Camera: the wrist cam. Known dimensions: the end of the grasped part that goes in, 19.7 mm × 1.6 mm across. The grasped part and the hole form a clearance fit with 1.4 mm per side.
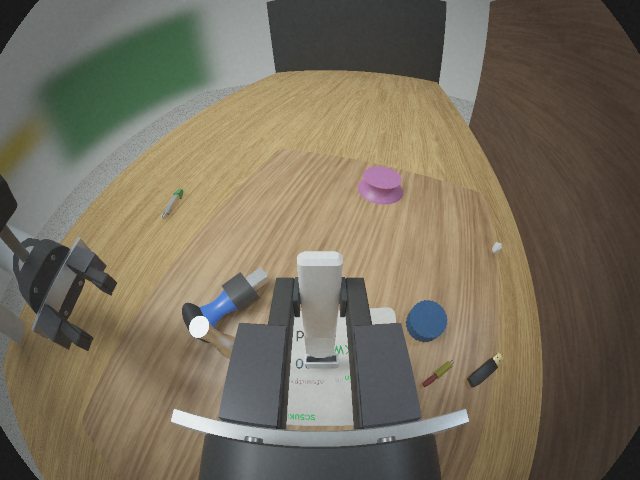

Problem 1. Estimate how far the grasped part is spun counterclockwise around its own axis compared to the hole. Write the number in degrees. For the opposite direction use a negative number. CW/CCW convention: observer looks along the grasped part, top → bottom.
0
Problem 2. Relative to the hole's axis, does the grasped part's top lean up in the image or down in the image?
Up
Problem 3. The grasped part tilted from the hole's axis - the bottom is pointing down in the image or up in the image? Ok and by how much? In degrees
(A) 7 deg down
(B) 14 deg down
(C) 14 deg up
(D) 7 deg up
B
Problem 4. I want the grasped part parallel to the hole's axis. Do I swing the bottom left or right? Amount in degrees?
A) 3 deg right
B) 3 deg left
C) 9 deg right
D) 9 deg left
A
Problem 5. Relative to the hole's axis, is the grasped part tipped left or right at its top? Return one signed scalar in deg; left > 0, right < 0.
-3
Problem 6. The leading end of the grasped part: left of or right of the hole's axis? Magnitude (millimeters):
Left, 0.5 mm
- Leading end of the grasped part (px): [320, 357]
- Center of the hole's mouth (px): [321, 358]
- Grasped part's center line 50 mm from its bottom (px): [320, 322]
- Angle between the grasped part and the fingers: 90 deg
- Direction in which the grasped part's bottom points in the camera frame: [0.00, 0.80, 0.60]
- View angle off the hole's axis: 10 deg
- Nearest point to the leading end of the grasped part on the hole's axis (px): [320, 356]
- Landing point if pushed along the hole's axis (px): [320, 359]
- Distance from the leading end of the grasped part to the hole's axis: 0.7 mm
